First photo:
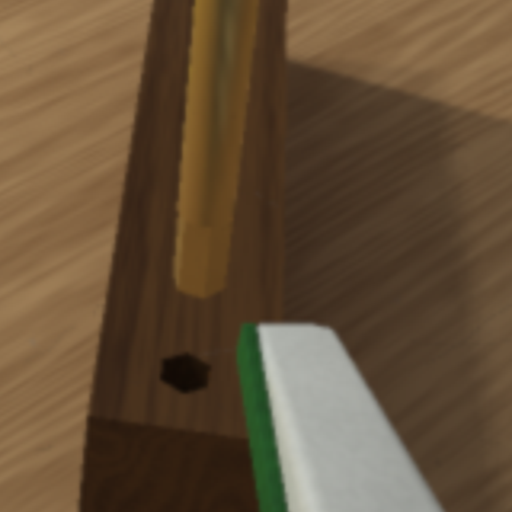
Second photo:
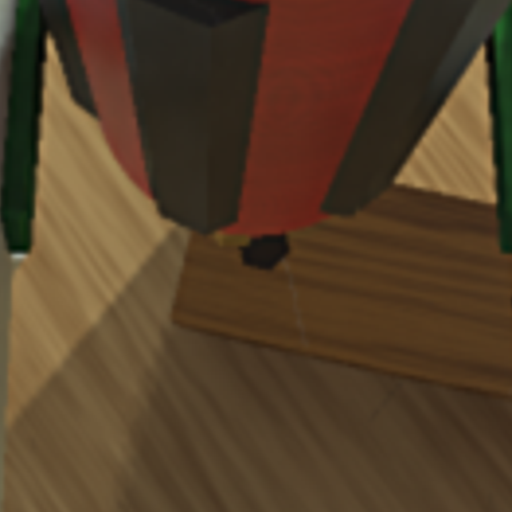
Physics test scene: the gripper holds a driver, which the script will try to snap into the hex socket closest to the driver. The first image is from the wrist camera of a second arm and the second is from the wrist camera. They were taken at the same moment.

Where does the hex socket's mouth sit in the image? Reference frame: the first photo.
(185, 372)
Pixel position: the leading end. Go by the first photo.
(198, 283)
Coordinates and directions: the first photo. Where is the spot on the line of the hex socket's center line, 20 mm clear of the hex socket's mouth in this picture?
(205, 247)
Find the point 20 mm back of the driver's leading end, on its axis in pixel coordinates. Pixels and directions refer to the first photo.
(214, 129)
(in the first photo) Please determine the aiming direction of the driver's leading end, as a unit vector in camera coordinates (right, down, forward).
[0.02, 0.79, 0.61]
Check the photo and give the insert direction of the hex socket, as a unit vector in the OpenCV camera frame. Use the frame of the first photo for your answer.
[-0.02, 0.77, 0.64]
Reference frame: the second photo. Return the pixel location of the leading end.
(233, 223)
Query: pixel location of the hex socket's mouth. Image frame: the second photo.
(263, 244)
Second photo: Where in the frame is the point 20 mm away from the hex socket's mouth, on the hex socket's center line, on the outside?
(260, 230)
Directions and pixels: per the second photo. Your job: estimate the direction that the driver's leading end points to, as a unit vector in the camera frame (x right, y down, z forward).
[-0.03, 0.35, 0.94]
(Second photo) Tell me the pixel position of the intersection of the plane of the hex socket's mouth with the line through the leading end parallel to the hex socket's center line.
(237, 236)
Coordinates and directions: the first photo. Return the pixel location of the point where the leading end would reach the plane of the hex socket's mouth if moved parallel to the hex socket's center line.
(181, 392)
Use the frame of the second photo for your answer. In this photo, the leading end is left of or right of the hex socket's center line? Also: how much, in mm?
3.0 mm left
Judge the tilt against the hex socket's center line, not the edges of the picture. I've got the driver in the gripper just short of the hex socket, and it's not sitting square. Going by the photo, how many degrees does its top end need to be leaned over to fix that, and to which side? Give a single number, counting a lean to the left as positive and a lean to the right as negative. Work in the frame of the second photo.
3°
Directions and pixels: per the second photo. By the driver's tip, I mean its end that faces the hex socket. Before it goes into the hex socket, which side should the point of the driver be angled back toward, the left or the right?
It should be angled back toward the right.
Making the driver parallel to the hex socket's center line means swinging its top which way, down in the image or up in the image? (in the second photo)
Down
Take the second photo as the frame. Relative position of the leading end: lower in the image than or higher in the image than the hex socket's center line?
Higher
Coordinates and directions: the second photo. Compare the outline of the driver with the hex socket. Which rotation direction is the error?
Counterclockwise
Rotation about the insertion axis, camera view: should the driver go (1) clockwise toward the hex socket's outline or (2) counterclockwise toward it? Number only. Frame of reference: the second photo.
1
